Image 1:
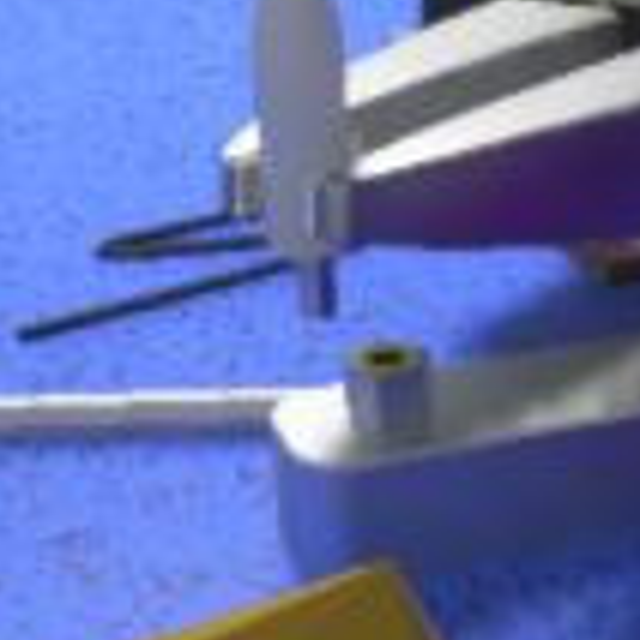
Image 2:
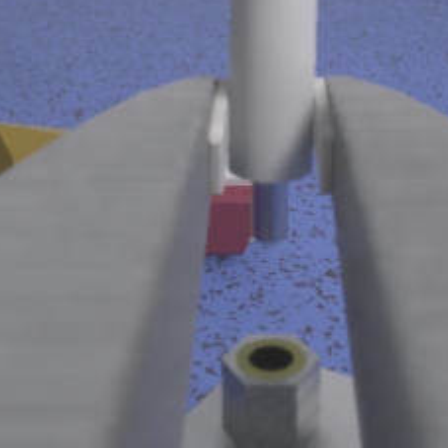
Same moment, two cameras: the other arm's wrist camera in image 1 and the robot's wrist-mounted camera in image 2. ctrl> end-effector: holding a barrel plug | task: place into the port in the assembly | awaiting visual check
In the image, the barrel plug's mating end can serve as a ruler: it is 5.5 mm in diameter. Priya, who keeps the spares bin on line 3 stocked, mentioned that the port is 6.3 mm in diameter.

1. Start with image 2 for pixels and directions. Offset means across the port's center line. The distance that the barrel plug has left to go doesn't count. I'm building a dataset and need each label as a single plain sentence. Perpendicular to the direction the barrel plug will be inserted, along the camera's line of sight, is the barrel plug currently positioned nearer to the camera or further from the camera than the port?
It is positioned further from the camera.

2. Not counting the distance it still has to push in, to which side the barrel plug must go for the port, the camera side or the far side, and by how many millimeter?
To the camera side, 13 mm.

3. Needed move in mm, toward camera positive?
13 mm
